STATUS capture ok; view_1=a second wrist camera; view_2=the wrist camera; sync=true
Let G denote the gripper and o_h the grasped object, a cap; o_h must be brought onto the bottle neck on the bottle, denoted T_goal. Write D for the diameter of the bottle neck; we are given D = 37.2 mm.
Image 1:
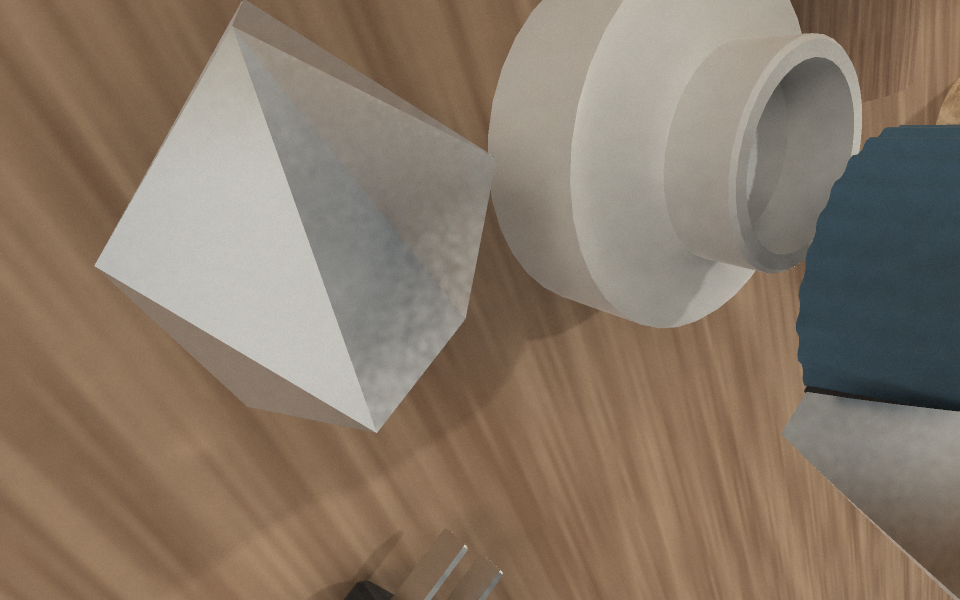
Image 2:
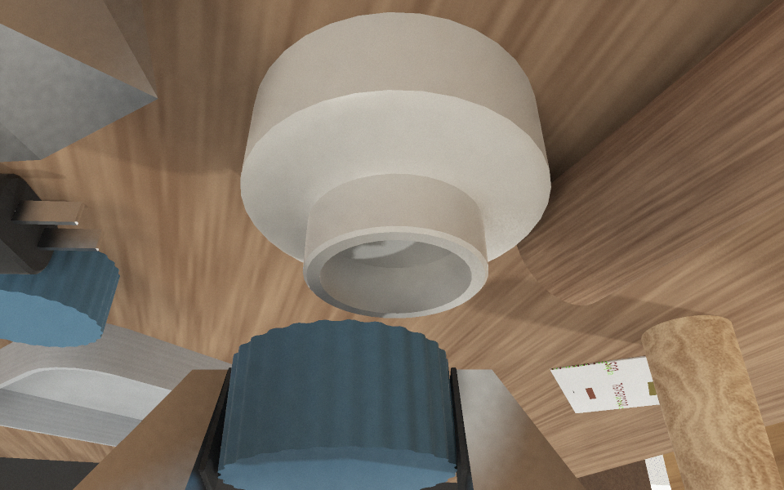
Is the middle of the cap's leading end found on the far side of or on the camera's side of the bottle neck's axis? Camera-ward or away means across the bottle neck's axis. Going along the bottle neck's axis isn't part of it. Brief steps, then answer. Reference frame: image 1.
Image 1: leading end at (876, 276), bottle neck at (803, 159)
Image 2: leading end at (341, 367), bottle neck at (395, 281)
Let g be the gap along the axis, d the offset away from image 1's camera, and s the offset downward in image 1
s ≈ 15.7 mm
In image 1 it looks 12.9 mm out along the axis: 0.88 g + 0.47 d - 0.04 s = 12.9
In image 2 it looks -11.1 mm across the axis (right is positive): 0.59 d - 0.8 s = -11.1
Solving: g = 14.1 mm, d = 2.5 mm
=> far side
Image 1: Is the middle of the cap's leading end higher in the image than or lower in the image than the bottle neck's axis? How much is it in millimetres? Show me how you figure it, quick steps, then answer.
Leading end at (876, 276), bottle neck at (803, 159)
Gap along the axis ≈ 13.9 mm
Pushed straight on, it lands at (787, 257)
Its miss has a component of 99.6 px down in the image
Scale that way ≈ 6.36 px/mm
Offset = 99.6 / 6.36 = 15.7 mm
=> lower, 15.7 mm
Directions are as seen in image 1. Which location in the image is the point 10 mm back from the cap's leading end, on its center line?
(952, 288)
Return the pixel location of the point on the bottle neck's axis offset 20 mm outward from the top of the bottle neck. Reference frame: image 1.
(946, 172)
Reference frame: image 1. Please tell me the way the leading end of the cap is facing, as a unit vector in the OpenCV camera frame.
[-0.59, -0.21, 0.78]
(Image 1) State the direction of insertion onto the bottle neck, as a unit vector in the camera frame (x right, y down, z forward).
[-0.59, -0.26, 0.77]
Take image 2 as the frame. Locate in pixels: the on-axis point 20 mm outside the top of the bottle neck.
(396, 377)
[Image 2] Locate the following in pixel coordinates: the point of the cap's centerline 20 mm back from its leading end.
(340, 469)
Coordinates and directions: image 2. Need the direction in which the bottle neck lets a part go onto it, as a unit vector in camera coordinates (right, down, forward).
[0.00, -0.85, 0.52]
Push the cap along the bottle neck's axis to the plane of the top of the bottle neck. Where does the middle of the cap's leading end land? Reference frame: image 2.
(345, 306)
